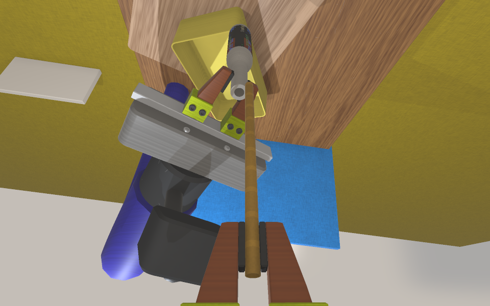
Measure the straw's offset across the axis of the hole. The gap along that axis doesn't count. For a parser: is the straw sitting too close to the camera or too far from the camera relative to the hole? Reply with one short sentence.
It is too close to the camera.
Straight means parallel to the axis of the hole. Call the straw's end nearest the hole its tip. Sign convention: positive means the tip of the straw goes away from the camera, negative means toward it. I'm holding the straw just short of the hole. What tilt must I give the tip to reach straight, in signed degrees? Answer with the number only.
3.2
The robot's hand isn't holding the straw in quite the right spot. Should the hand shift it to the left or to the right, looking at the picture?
It should shift it to the left.
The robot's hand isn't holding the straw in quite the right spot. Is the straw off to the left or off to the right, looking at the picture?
It's off to the right.
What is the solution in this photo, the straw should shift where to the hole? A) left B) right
A
